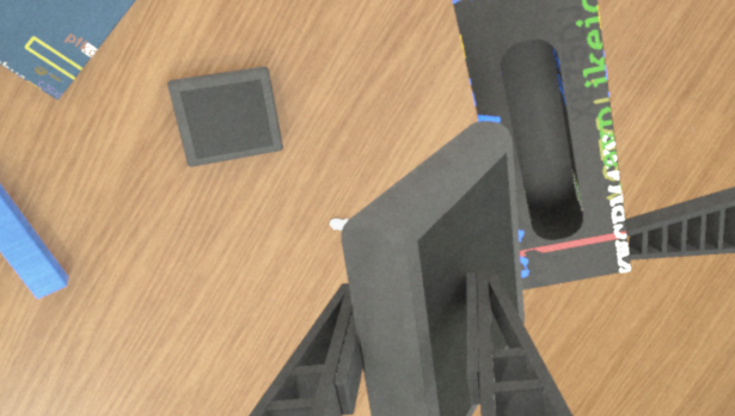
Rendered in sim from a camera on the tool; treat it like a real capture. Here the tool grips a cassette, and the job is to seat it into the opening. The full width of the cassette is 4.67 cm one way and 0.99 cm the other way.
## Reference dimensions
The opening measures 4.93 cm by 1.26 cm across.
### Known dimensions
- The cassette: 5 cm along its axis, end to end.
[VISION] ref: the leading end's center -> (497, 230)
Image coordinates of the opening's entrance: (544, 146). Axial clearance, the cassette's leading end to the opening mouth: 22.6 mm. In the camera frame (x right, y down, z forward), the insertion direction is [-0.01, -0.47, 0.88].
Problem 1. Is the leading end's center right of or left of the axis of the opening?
Left
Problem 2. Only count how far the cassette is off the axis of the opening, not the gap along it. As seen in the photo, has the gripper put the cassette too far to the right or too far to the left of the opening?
It has put it too far to the left.
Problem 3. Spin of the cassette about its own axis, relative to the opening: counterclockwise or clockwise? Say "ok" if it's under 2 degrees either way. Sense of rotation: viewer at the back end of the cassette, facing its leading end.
Clockwise
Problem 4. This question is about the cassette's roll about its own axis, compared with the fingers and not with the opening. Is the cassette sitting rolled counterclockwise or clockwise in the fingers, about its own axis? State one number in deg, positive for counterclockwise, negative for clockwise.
-1
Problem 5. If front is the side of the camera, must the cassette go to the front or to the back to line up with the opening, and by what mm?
To the front, 6.5 mm.
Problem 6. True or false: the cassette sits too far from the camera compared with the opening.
True
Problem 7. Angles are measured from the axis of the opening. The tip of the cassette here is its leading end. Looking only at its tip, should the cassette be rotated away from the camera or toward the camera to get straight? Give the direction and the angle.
Toward the camera, 8°
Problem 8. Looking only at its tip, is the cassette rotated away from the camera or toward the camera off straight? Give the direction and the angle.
Away from the camera, 8°
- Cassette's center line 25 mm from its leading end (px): (451, 287)
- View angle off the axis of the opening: 24 degrees
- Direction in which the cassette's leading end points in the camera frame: [0.36, -0.38, 0.85]
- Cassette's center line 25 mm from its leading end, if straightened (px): (504, 300)
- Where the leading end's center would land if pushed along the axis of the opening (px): (492, 182)
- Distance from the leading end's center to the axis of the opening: 14.6 mm
